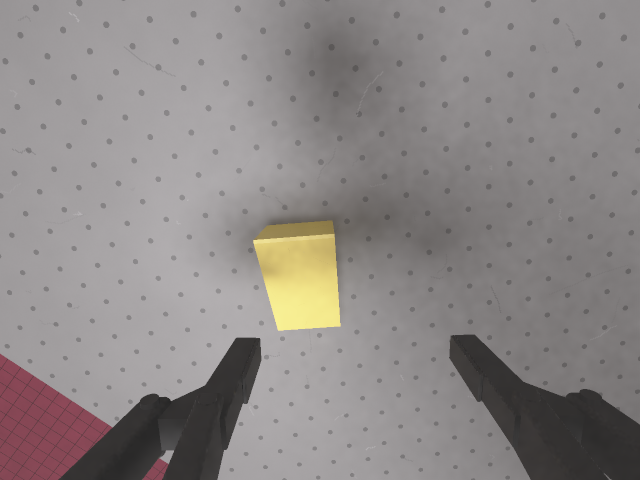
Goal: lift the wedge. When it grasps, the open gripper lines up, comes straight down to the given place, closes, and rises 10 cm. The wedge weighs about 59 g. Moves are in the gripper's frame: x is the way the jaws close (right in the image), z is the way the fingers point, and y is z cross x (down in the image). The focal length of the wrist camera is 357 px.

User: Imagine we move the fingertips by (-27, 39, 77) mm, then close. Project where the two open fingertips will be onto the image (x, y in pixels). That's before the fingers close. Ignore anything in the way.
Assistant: (242, 344) and (357, 343)

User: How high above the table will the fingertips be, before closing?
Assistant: 19 mm

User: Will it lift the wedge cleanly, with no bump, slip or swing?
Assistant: No.
